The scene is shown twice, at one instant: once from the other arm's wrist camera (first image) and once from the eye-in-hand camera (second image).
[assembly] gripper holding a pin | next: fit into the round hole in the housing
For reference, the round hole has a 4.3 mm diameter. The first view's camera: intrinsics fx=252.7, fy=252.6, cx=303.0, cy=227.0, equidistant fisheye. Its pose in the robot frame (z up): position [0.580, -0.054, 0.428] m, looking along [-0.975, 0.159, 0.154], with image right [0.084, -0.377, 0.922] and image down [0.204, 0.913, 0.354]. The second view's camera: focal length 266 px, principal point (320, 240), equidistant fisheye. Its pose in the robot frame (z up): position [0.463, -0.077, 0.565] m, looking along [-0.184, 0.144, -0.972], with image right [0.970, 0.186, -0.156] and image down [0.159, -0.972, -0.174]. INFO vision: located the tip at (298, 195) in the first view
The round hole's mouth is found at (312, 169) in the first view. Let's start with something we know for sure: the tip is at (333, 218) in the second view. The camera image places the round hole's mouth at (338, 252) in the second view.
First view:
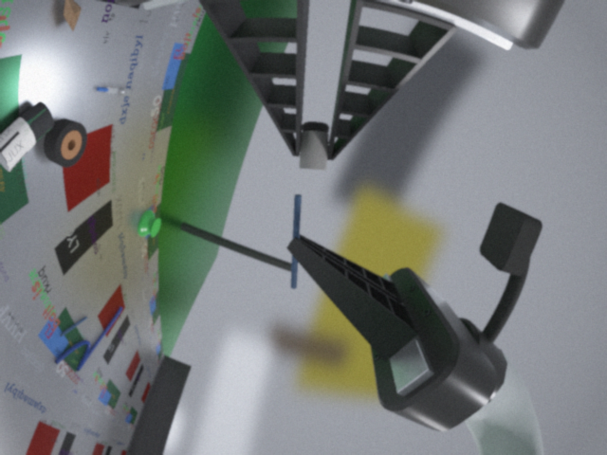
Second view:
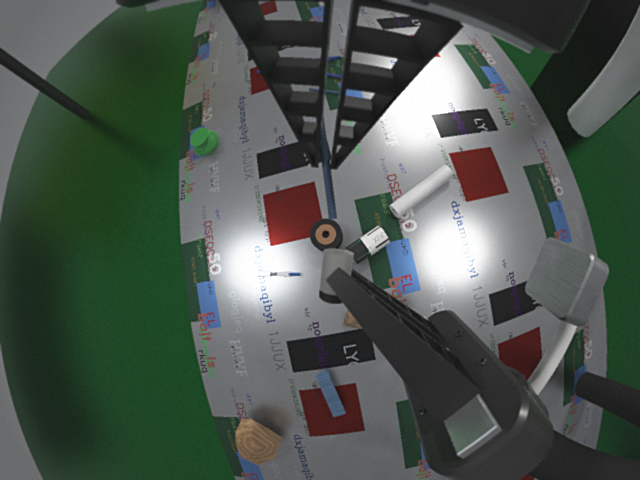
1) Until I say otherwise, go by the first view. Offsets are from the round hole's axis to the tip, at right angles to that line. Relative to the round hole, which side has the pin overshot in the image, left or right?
Left

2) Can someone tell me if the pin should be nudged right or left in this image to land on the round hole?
It should be nudged right.

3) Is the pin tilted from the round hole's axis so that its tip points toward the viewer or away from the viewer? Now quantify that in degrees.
13° toward

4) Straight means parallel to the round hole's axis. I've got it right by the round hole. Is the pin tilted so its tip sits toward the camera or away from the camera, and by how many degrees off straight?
Tip toward the camera, 13°

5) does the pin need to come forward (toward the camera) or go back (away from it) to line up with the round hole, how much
forward, 4.8 mm

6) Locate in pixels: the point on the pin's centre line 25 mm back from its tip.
(296, 236)

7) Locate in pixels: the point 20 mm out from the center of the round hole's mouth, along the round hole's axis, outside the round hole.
(310, 207)

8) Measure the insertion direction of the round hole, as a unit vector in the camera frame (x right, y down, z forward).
[0.06, -0.97, -0.22]

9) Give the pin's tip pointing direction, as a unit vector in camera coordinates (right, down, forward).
[0.06, -0.90, -0.44]

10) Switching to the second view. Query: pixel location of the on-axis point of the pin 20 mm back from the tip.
(327, 177)

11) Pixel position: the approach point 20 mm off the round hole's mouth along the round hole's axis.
(343, 209)

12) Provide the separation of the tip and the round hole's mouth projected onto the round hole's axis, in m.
0.0146

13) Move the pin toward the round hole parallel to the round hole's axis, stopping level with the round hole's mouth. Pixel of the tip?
(329, 248)

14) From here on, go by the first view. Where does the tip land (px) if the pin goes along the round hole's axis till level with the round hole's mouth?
(299, 168)

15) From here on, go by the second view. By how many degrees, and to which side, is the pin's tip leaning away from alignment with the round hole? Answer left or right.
13 degrees, right

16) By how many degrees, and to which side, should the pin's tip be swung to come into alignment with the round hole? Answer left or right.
13 degrees, left
